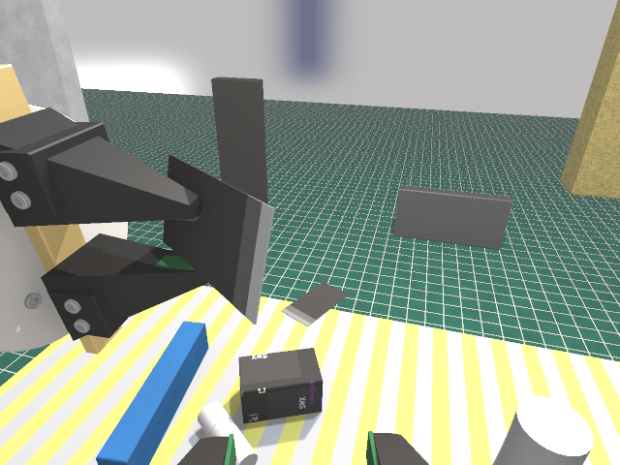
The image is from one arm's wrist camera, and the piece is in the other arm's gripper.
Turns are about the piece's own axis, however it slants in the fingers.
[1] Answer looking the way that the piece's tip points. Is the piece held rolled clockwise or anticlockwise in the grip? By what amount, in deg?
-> Anticlockwise, 19 deg
